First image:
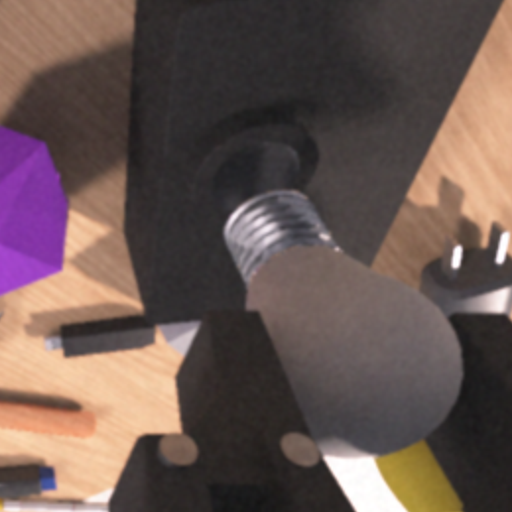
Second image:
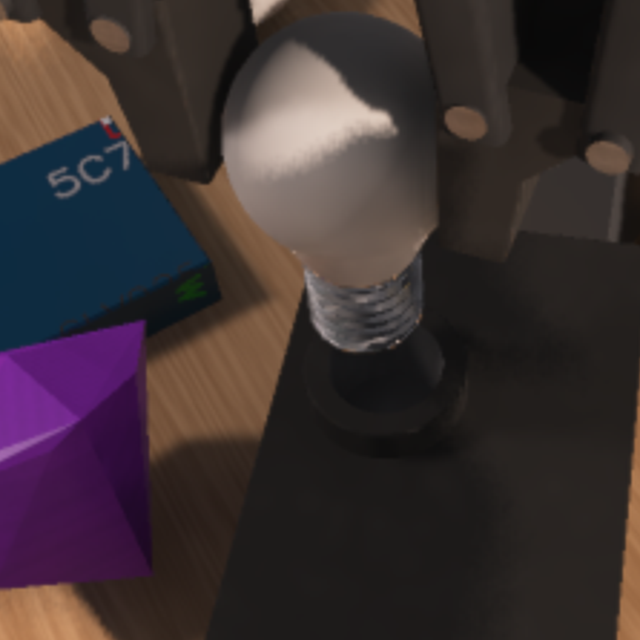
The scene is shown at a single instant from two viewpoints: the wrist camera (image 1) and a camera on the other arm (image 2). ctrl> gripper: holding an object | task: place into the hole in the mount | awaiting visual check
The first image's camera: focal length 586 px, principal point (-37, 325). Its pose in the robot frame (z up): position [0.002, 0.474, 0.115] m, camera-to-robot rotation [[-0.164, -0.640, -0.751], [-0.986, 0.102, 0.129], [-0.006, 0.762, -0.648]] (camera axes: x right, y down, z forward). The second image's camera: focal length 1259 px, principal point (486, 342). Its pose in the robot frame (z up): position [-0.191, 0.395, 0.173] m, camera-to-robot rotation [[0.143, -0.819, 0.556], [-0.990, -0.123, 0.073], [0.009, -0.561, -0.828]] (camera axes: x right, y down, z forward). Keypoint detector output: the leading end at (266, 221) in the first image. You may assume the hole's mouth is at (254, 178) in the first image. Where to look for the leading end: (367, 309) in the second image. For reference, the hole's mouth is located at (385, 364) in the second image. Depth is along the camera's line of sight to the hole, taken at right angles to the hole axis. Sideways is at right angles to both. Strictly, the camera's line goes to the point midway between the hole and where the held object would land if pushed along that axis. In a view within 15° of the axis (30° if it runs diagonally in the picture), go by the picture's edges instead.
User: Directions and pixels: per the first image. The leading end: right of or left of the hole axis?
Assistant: Left
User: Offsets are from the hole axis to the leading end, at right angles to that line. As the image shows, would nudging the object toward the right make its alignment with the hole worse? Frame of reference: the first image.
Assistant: No
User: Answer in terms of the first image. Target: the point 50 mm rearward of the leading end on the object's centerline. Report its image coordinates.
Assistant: (376, 437)
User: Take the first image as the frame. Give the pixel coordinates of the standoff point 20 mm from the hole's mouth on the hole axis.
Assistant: (286, 239)
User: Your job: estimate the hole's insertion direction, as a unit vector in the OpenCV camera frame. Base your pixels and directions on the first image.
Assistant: [0.01, -0.76, 0.65]
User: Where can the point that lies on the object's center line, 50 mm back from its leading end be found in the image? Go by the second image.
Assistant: (337, 57)
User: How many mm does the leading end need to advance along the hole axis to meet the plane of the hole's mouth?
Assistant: 14 mm
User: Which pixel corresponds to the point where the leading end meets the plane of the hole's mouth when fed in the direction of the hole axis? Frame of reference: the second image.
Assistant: (373, 362)
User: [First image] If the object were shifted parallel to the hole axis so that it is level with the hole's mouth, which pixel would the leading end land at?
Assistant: (245, 179)
